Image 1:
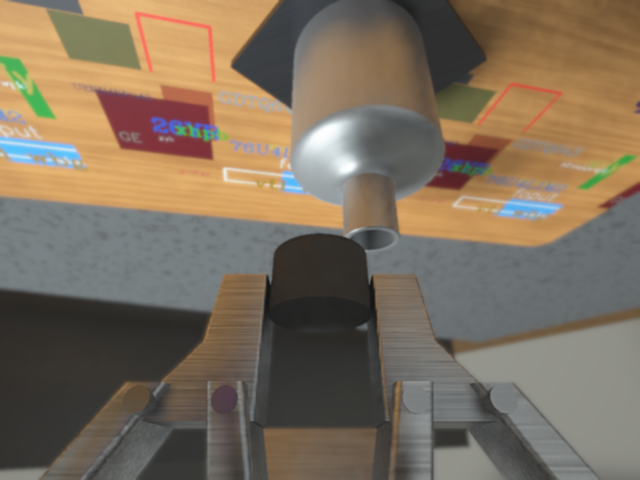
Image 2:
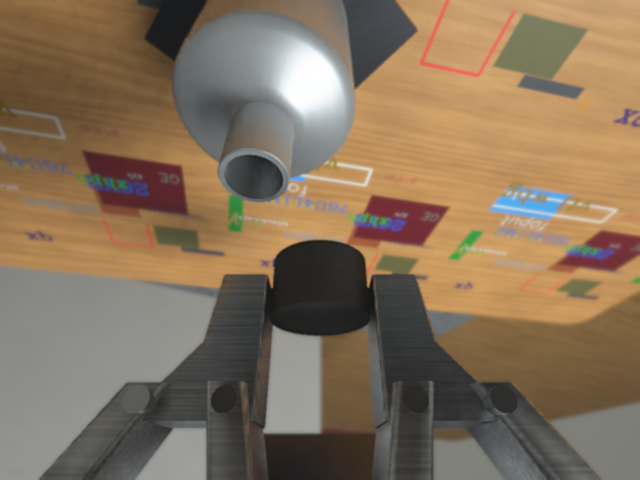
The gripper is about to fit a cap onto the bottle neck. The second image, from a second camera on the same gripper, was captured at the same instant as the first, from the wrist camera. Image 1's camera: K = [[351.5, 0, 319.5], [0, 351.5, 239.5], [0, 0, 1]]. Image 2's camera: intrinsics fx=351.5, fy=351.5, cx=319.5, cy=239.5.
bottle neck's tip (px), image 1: (371, 240)
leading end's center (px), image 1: (320, 258)
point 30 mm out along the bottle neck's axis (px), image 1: (379, 341)
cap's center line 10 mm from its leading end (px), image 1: (320, 296)
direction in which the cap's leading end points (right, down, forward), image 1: [0.00, -0.84, 0.54]
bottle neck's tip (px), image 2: (253, 178)
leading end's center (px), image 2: (319, 263)
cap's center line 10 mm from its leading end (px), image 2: (319, 300)
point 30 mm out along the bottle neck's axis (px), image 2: (234, 288)
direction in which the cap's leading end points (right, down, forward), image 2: [0.00, -0.84, 0.54]
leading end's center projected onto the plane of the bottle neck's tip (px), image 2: (320, 223)
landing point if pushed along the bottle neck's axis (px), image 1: (319, 212)
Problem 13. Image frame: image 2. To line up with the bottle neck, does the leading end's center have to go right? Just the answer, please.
no
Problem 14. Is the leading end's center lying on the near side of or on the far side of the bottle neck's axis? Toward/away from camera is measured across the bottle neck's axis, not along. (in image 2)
far side
